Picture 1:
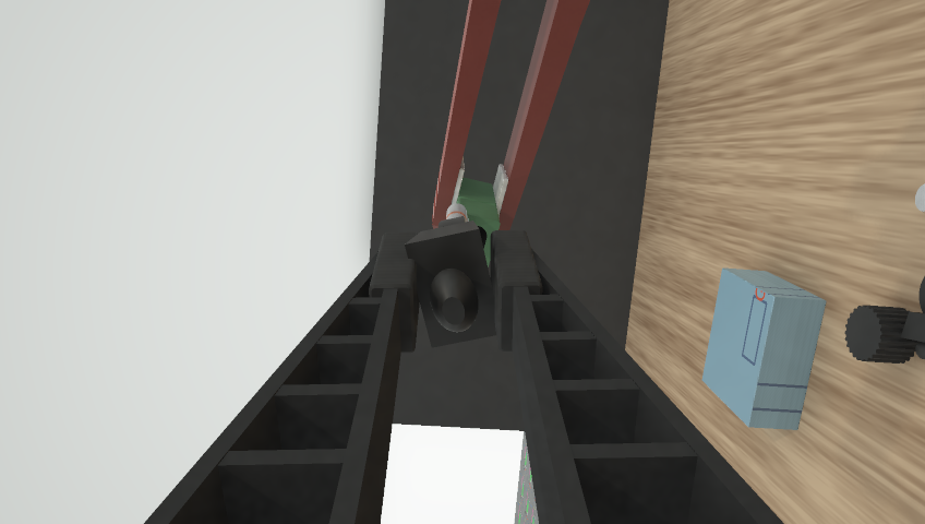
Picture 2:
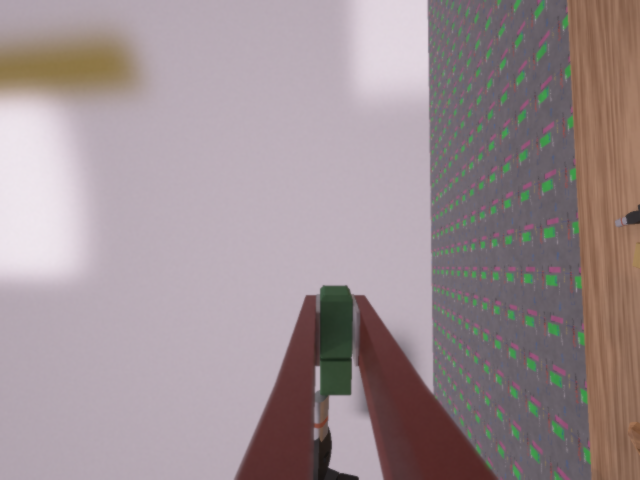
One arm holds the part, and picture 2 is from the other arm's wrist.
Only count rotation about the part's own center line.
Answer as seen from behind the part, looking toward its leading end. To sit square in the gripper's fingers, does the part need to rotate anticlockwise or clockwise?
Clockwise
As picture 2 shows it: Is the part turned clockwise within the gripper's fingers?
Yes
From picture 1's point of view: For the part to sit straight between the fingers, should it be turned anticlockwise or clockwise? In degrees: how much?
Clockwise, 12 degrees
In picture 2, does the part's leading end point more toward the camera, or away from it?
Toward
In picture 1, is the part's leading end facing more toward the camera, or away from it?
Away
